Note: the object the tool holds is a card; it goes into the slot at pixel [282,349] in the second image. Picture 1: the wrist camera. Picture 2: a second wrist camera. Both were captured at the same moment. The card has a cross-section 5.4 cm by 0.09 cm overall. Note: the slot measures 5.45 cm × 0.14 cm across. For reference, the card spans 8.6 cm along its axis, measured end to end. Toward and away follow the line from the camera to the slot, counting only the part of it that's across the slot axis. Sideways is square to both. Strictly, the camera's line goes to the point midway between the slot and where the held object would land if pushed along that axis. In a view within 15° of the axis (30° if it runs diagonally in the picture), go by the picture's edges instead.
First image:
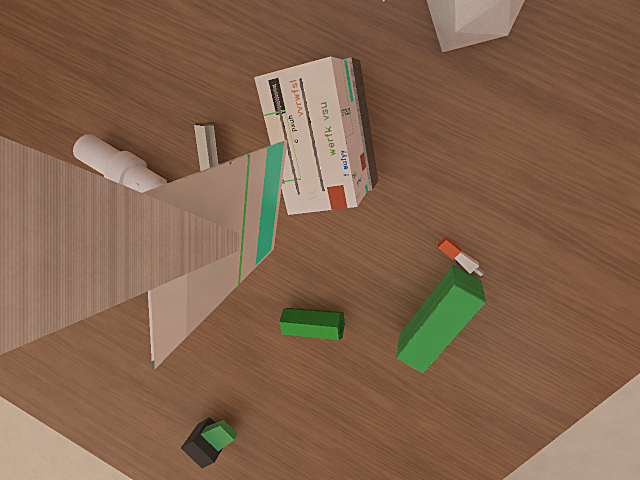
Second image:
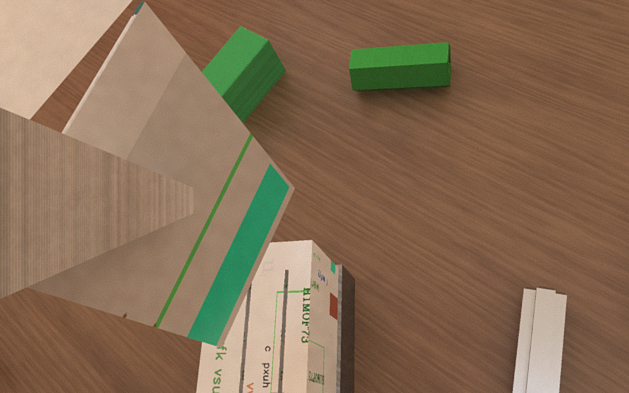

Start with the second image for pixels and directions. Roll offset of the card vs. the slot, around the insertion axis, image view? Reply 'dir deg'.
cw 22
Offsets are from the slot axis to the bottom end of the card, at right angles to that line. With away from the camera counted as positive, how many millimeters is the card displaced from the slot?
11 mm
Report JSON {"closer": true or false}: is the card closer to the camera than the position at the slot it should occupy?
{"closer": false}
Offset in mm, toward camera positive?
-11 mm
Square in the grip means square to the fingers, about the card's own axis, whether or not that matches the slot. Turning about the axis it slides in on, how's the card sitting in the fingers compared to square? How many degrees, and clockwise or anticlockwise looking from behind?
17 degrees clockwise
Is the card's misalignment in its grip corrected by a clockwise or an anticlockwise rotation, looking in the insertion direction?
Anticlockwise
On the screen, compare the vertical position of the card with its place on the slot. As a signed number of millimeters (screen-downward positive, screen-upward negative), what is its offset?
-20 mm
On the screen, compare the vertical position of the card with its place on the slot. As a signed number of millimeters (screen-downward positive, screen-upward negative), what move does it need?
+20 mm
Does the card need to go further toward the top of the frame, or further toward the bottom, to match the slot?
Further toward the bottom
